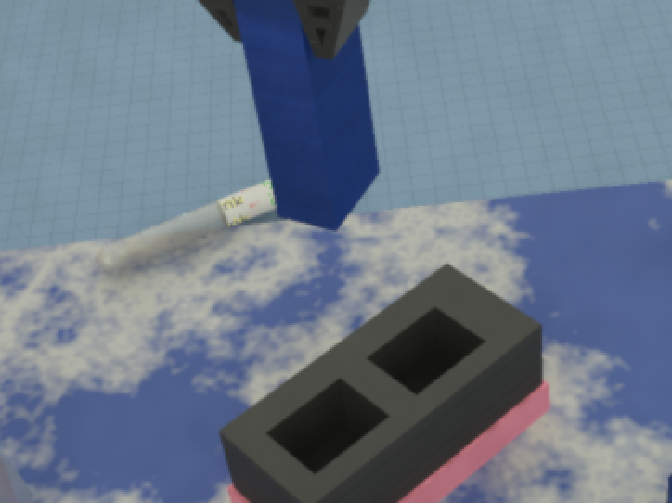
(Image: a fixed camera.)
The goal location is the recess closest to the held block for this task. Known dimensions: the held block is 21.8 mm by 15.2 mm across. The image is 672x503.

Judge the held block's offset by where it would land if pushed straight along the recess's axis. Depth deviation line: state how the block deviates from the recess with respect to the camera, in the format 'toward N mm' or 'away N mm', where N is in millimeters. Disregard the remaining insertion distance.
away 2.7 mm

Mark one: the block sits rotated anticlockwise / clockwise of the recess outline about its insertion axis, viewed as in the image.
anticlockwise

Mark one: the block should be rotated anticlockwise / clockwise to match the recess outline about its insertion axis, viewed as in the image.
clockwise

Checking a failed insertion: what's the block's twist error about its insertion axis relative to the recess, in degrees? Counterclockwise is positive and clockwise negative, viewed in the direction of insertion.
21°

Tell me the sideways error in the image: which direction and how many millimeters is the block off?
Right, 9.8 mm
